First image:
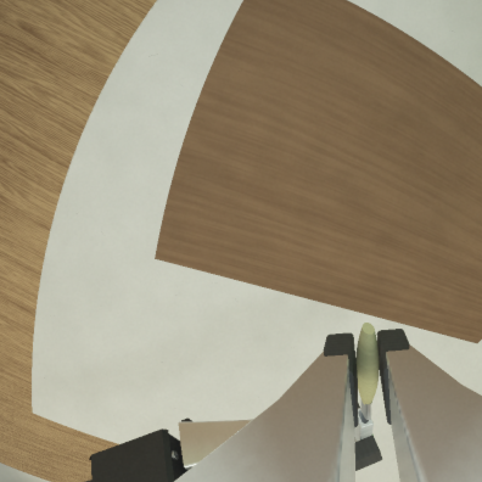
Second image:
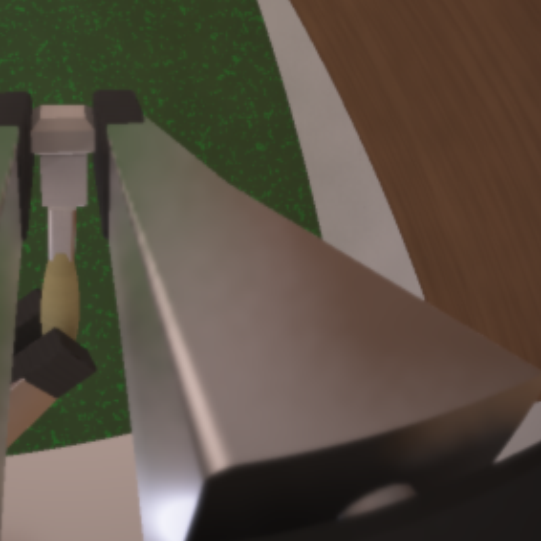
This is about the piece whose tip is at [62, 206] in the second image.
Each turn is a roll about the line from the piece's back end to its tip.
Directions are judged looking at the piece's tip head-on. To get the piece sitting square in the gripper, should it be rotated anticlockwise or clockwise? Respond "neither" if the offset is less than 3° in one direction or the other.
Anticlockwise
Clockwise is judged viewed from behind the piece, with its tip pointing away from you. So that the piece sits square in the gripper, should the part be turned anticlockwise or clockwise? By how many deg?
23° clockwise
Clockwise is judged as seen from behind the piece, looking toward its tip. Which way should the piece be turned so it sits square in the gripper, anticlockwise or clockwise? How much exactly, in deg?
23° clockwise
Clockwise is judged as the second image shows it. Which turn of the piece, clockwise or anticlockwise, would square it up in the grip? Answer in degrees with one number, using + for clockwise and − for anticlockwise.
-23
